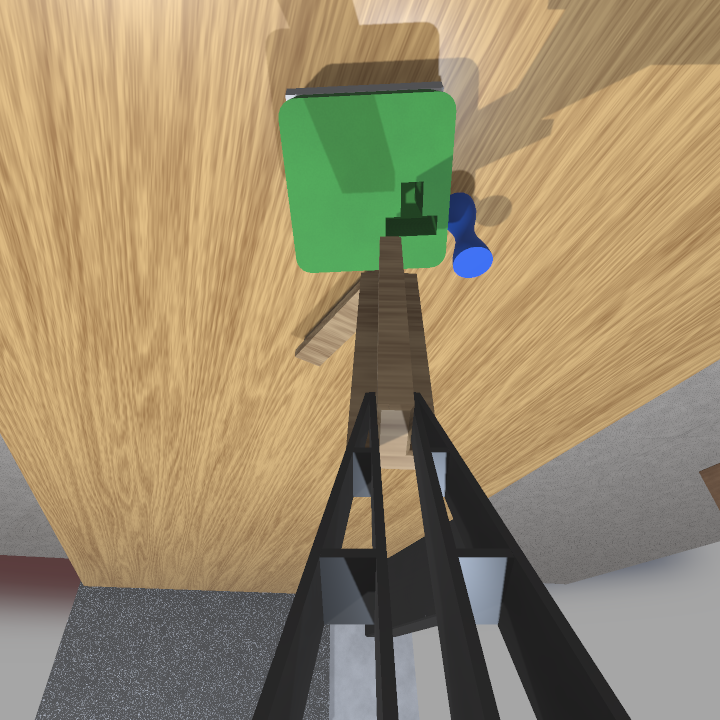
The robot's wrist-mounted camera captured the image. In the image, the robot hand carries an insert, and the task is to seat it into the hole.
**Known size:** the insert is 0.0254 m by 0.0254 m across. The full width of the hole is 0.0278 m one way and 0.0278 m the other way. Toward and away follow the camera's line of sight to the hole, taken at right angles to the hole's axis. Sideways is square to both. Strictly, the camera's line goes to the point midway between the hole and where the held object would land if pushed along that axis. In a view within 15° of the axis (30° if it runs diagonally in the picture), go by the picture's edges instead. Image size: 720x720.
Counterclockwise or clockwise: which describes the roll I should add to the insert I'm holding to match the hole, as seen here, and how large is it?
Counterclockwise, 2.3°.

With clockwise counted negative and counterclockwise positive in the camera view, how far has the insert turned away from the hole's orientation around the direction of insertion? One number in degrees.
-2.3°

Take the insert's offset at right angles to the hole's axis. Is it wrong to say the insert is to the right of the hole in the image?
Yes

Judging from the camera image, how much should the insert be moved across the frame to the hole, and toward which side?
17.8 mm toward the right

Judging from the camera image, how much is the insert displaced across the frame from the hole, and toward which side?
17.8 mm toward the left

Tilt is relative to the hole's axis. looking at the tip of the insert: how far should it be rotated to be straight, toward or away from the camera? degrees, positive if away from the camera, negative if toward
+3.6°

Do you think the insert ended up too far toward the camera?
No

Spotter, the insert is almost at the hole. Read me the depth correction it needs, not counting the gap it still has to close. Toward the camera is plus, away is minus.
+5.2 mm

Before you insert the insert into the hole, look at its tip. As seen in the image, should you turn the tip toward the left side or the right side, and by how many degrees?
The left side, 5.0 degrees
